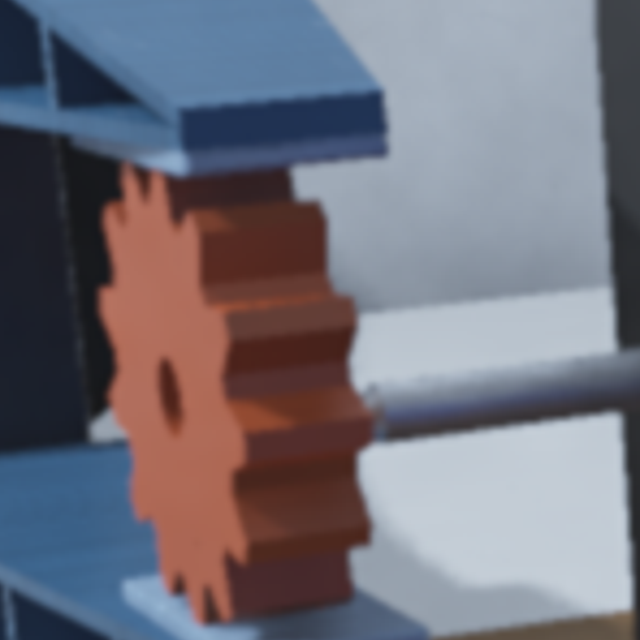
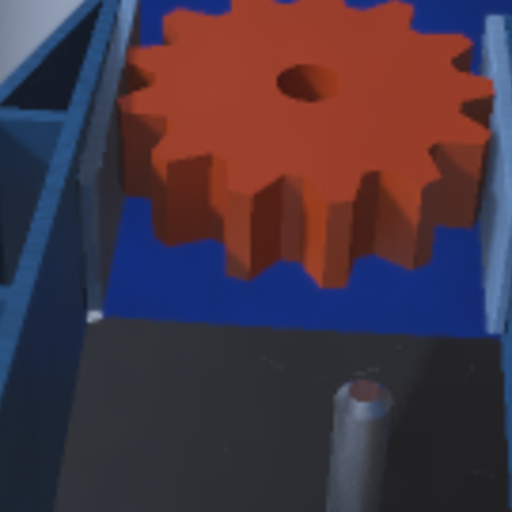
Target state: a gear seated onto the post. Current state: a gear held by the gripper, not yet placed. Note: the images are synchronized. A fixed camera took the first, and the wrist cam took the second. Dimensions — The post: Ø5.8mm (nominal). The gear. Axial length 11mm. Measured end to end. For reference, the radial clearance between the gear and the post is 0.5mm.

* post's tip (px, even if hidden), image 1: [362, 415]
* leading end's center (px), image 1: [293, 382]
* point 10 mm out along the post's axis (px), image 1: [259, 429]
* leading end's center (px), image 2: [304, 165]
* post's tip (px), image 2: [364, 391]
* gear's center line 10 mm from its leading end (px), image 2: [308, 89]
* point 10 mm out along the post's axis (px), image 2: [372, 320]
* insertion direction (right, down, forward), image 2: [-0.03, 0.83, 0.56]
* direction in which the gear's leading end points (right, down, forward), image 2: [-0.03, 0.83, 0.56]
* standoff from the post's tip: 13 mm
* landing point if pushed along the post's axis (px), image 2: [299, 255]
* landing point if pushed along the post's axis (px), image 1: [435, 364]
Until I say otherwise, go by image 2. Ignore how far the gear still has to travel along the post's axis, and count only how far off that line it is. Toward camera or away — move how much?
21 mm toward the camera.
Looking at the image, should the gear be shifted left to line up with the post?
No
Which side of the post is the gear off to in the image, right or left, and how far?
Left, 8 mm
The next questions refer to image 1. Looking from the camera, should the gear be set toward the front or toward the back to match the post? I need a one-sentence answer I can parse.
It should be set toward the back.
